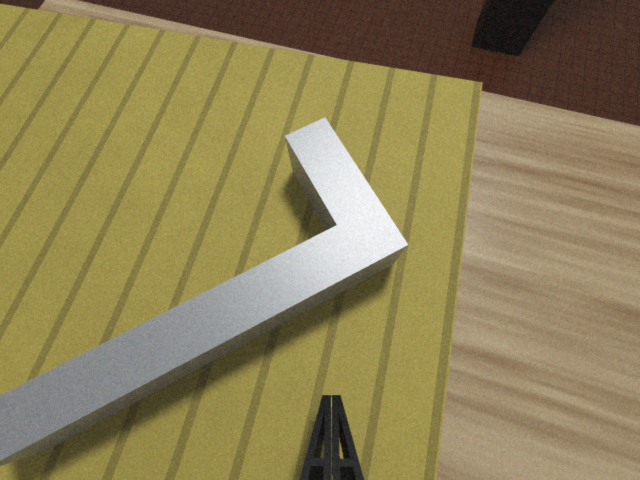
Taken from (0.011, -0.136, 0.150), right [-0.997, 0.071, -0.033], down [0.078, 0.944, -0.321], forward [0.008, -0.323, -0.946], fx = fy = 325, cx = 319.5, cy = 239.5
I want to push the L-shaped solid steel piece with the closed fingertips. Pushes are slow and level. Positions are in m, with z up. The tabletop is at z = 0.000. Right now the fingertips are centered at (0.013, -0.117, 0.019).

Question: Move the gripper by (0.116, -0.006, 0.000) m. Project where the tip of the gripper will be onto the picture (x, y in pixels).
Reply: (17, 411)

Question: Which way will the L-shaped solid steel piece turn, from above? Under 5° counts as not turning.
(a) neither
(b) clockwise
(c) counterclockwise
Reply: b
